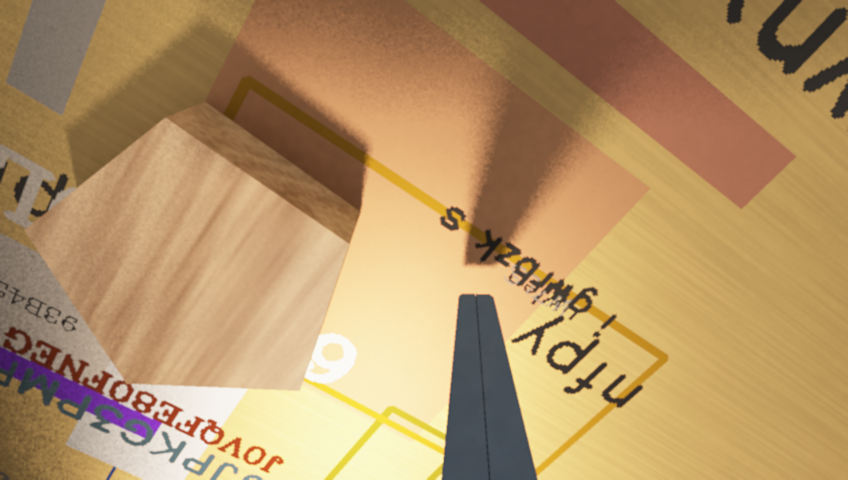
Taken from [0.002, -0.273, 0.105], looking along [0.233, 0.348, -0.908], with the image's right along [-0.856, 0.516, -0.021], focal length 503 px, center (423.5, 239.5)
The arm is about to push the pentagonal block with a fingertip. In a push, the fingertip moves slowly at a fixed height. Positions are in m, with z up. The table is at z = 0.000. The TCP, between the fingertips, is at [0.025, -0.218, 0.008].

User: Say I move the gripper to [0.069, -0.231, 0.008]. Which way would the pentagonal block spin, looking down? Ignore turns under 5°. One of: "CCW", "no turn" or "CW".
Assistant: CW

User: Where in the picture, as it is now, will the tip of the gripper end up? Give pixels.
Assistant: [285, 340]

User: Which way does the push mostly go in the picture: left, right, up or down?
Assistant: left

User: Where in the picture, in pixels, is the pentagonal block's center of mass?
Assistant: [211, 264]

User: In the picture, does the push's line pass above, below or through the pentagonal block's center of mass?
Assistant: Below it
